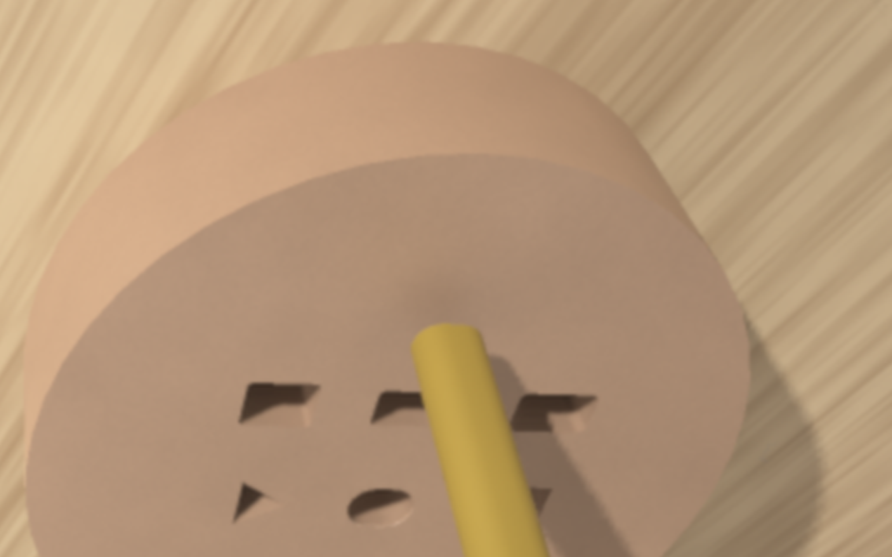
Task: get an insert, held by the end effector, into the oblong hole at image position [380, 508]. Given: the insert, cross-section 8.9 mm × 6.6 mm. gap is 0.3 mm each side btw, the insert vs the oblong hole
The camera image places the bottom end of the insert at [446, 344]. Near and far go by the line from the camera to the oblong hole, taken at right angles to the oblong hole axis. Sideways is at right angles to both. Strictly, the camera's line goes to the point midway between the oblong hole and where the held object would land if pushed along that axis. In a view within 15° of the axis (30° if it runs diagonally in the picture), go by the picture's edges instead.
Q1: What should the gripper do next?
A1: Swing the insert's tail end 3° right and 5° to the near side, pivoting on its leading end. Turn it 2° counterclockwise, as seen from its tail end. Shift the insert 14 mm left and 29 mm to the far side. Then slide it straight in.

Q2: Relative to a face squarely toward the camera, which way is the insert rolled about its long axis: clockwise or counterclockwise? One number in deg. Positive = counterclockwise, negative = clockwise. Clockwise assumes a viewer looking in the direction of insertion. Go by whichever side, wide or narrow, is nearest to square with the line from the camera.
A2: -31

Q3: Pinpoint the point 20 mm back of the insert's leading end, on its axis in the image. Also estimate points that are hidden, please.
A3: [477, 454]

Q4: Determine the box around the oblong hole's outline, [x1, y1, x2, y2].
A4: [347, 489, 412, 526]

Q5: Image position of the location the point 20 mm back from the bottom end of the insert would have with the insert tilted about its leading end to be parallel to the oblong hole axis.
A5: [482, 443]

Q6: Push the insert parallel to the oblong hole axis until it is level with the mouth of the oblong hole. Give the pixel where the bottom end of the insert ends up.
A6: [437, 320]

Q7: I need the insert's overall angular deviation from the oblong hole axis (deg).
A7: 5°
